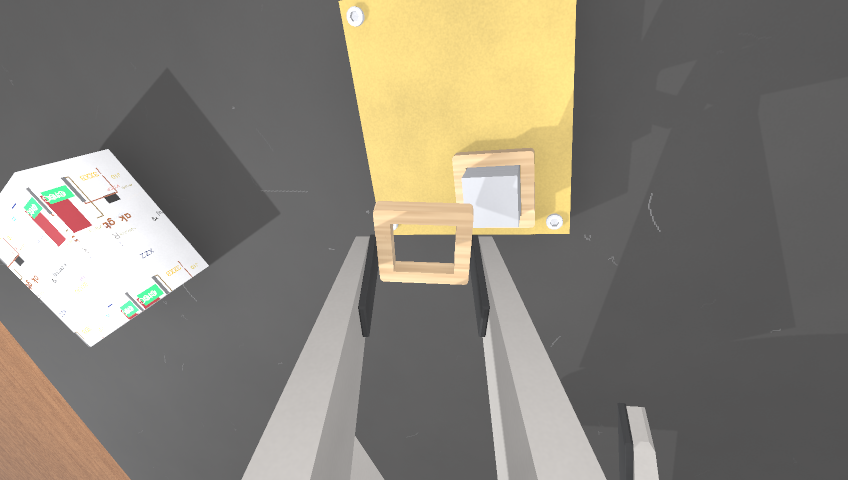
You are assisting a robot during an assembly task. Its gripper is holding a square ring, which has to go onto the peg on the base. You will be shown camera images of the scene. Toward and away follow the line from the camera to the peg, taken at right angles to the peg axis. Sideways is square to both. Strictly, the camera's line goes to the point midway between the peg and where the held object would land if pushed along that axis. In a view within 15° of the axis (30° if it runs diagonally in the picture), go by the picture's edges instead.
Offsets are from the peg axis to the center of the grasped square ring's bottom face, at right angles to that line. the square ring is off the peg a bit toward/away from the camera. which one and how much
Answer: away, 12 mm
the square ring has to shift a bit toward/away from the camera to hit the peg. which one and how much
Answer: toward, 12 mm
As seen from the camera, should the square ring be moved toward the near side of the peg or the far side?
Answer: near
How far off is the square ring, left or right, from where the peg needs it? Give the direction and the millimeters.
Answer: 14 mm left
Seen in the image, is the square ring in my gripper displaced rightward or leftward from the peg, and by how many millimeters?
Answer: Leftward, 14 mm
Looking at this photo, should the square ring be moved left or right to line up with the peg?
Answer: It should be moved right.
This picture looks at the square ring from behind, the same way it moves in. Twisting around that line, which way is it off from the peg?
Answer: Clockwise.
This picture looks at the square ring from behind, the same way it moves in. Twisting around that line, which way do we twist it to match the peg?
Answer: Counterclockwise.
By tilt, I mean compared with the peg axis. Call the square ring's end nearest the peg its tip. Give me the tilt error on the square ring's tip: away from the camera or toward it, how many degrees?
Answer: Toward the camera, 9°
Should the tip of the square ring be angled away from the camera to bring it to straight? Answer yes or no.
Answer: yes
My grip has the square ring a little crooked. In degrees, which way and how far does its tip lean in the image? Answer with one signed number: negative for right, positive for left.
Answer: 15°
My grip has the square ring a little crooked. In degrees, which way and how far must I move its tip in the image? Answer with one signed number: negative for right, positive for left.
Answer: -15°
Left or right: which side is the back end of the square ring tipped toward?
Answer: Right
